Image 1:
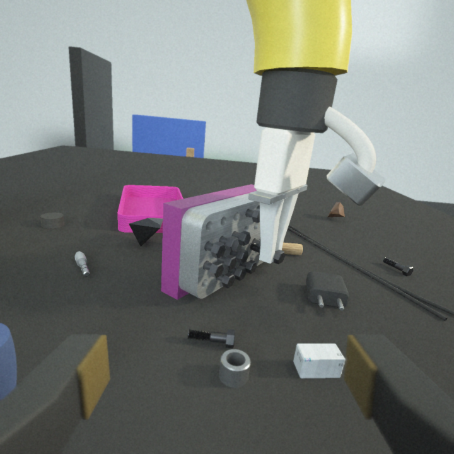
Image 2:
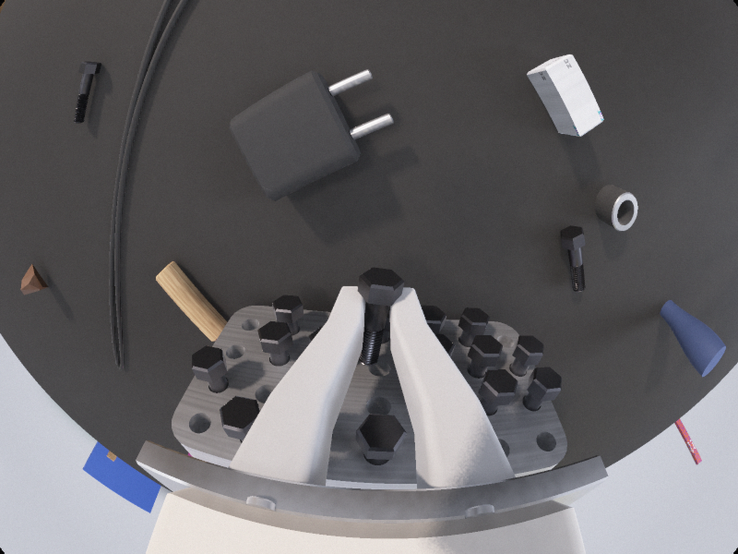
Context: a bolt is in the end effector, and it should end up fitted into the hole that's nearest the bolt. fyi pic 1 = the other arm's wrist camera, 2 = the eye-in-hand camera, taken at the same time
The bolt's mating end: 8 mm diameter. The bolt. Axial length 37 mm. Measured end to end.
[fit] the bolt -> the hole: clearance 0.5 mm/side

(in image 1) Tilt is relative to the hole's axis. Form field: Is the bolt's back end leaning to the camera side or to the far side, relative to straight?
The back end leans 3° to the camera side.
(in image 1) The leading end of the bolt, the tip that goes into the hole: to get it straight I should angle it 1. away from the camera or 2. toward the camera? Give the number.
2
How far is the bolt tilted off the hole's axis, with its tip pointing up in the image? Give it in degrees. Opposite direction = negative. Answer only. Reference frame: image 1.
2
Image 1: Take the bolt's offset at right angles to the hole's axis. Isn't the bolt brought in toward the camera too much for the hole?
No
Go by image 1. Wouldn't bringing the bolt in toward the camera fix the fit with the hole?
Yes
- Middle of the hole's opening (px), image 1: (243, 247)
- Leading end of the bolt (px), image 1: (251, 246)
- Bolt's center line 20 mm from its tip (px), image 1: (267, 252)
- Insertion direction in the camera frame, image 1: [-0.80, -0.28, 0.53]
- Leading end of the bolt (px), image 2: (367, 359)
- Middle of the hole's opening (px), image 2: (379, 368)
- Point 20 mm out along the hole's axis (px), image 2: (383, 331)
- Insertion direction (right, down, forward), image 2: [-0.06, 0.86, 0.50]
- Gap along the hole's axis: 0.0069 m
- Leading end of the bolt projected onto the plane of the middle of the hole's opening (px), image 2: (367, 370)
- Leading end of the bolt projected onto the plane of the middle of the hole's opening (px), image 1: (246, 244)
